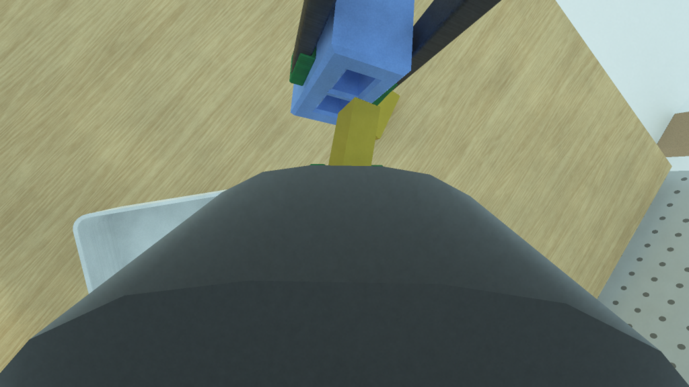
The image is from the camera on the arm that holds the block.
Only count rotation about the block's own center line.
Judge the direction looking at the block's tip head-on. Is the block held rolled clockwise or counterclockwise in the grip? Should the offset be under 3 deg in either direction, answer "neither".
Counterclockwise

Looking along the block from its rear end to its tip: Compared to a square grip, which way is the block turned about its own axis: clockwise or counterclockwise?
Clockwise
